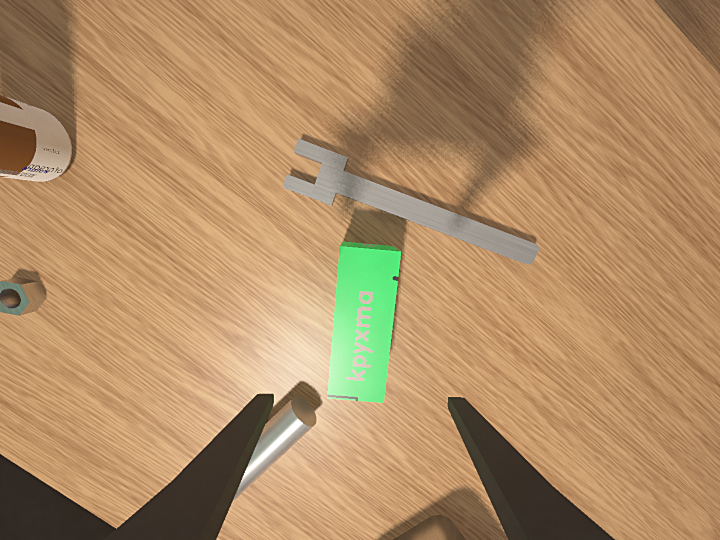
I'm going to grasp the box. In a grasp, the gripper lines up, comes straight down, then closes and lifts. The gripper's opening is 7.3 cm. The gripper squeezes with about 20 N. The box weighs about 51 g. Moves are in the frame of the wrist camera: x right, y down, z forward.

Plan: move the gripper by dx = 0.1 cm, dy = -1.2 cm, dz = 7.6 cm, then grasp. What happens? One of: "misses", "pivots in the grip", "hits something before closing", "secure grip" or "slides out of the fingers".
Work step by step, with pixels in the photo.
Open fingertips: (307, 332) and (417, 334)
Their height above the table: 5.5 cm
Way in: clear.
Between the pads: nothing. They close 1.0 cm short of it.
Answer: misses

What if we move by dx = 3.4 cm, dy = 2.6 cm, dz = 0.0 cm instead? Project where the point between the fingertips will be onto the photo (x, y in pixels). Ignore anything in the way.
(443, 461)

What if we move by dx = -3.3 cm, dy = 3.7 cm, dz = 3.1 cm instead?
(296, 445)

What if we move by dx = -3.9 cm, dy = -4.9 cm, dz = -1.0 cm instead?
(261, 285)

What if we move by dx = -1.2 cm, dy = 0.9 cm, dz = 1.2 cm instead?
(334, 408)

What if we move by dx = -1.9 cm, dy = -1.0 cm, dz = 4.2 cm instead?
(326, 349)

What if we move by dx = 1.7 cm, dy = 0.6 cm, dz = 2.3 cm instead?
(394, 391)

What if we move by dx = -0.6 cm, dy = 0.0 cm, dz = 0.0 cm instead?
(345, 400)

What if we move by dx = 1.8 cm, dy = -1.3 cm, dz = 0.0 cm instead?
(405, 369)
